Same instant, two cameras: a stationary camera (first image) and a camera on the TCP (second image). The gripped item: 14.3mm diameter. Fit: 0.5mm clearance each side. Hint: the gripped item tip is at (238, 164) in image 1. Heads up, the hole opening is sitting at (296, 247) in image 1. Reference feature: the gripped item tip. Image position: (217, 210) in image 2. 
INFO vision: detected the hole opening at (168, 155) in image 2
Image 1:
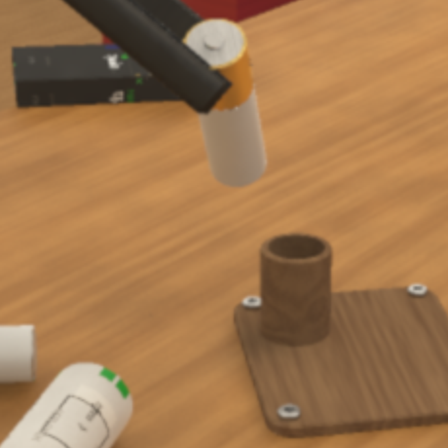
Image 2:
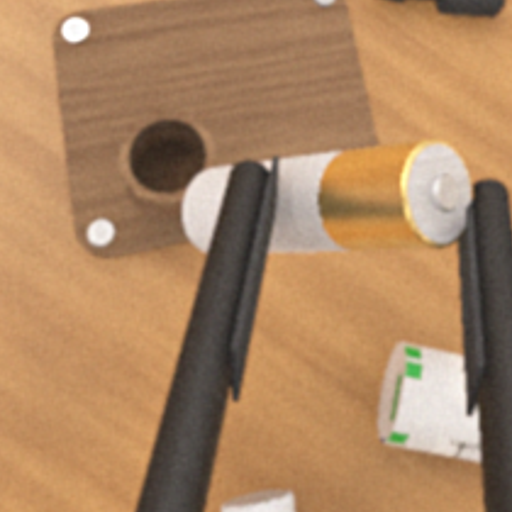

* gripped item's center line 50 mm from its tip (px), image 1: (214, 42)
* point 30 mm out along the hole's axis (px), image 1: (297, 142)
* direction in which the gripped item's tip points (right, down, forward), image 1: [-0.04, 0.53, 0.85]
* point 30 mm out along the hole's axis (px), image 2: (165, 121)
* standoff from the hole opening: 27 mm
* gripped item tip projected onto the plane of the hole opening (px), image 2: (212, 229)
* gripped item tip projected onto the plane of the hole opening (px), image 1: (238, 261)

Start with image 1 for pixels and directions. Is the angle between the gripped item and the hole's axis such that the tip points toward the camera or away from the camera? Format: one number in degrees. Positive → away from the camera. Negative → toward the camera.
34

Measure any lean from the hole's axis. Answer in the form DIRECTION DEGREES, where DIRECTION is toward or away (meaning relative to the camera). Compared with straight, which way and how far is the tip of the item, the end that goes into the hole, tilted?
away 34

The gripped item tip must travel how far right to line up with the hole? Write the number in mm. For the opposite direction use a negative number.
15

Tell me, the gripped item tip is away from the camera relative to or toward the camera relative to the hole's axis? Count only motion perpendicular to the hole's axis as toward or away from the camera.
toward

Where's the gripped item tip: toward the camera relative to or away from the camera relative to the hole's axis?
toward

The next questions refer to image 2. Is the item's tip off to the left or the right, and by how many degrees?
The left, 34°
